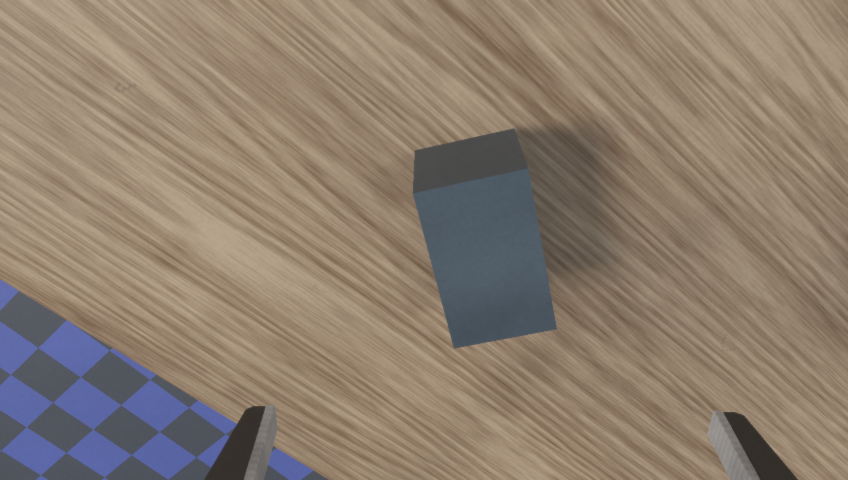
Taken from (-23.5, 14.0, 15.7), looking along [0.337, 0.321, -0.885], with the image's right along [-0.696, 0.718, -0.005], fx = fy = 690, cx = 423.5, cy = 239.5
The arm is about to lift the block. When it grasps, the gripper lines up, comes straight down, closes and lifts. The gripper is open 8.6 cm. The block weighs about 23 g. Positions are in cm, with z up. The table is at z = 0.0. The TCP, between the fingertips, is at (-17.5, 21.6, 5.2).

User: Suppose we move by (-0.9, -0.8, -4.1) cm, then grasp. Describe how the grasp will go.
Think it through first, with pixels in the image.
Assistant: Open fingertips: (308, 262) and (662, 266)
Their height above the table: 1.1 cm
Way in: clear.
The fingers overlap it by 1.4 cm from their tips.
Width at the pads: 2.5 cm
Once gripped, the pads press on it about 10° from head-on.
Weight: about 23 g
Center of mass: (484, 237), 0.8 cm horizontally from the middle of where it's gripped
The pads can hold that.
Answer: It's held firmly, and lifts cleanly.

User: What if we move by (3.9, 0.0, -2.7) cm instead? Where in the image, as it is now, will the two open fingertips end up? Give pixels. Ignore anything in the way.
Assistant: (201, 425) and (541, 429)

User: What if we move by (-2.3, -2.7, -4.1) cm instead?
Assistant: (279, 171) and (657, 176)
